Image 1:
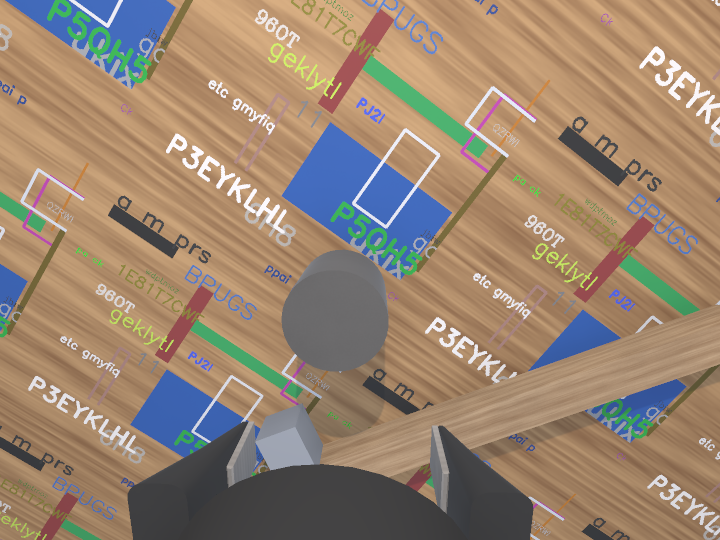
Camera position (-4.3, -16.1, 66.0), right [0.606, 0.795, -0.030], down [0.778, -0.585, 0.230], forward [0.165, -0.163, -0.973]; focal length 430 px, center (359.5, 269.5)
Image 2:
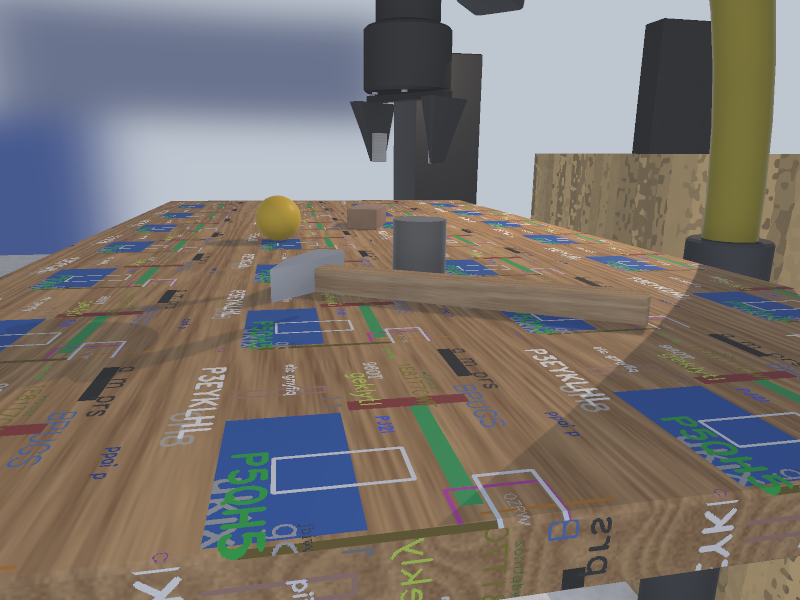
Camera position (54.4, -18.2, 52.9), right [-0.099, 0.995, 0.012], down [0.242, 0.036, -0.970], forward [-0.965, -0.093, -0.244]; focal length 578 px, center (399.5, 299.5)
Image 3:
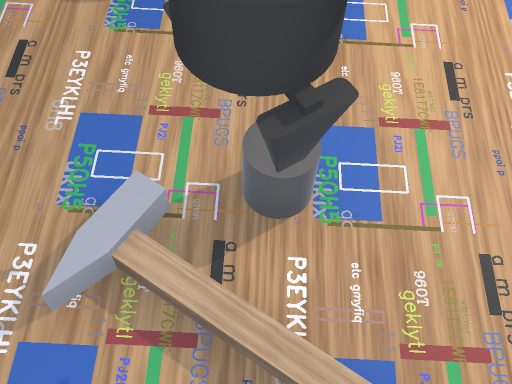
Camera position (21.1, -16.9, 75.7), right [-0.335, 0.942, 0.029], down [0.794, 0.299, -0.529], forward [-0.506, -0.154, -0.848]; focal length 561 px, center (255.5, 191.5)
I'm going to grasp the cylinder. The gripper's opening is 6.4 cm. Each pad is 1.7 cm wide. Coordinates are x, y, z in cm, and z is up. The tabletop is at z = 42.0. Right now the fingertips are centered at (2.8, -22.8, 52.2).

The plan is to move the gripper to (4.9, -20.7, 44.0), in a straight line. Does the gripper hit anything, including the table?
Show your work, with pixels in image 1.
Path of the gripper's tip: (342, 443) to (406, 356)
Height above the table: 10.2 cm to 2.0 cm
After 5.5 cm, a finger hits the cylinder at (321, 364).
Answer: Yes.
